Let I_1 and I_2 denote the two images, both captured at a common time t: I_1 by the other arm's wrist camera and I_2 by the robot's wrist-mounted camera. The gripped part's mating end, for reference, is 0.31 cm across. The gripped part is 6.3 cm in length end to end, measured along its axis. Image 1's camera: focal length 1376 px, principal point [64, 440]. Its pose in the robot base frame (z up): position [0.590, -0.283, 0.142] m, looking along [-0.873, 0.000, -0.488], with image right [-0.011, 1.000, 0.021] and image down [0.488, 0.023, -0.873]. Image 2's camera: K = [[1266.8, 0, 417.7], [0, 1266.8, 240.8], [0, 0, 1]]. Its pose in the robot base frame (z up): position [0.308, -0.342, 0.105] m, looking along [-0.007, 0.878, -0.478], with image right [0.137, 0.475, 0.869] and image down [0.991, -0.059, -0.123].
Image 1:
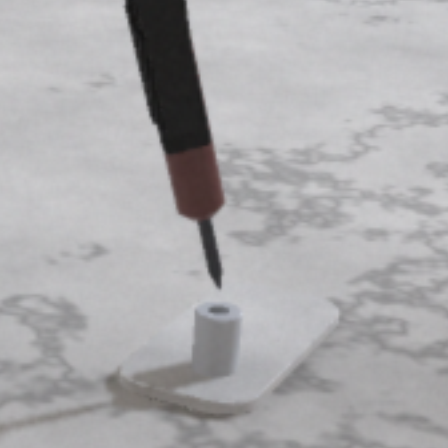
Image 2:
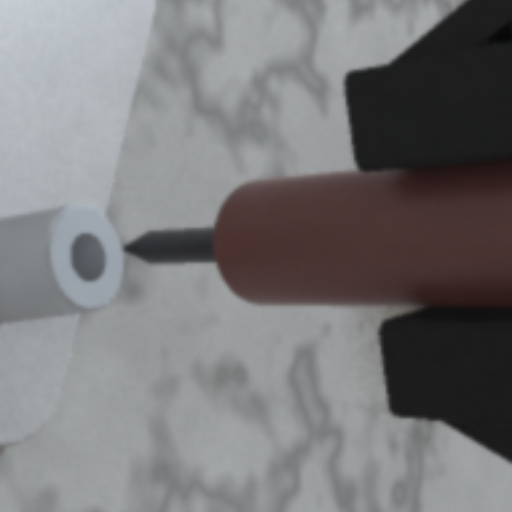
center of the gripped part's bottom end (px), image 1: [219, 289]
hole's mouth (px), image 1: [219, 310]
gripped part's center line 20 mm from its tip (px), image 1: [202, 209]
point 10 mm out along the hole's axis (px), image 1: [222, 269]
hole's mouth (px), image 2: [88, 257]
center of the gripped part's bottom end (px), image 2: [124, 248]
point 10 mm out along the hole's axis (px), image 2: [168, 244]
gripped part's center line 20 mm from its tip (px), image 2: [256, 242]
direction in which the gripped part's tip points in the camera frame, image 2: [-0.72, 0.03, 0.70]
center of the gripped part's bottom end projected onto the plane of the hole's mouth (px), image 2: [86, 254]
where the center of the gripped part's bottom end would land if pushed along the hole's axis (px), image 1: [217, 309]
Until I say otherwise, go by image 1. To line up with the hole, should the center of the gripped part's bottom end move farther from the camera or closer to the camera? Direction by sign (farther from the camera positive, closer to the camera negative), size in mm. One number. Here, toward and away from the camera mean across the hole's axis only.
0
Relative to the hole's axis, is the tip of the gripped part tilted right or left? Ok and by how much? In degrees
15° right
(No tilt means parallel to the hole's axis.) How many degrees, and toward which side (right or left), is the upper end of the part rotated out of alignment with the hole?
15° to the left
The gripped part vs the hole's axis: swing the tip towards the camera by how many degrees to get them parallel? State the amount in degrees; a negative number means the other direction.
6
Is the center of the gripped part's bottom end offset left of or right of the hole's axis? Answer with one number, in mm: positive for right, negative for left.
0
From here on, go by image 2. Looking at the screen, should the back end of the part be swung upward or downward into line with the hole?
upward
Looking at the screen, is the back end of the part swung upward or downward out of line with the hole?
downward
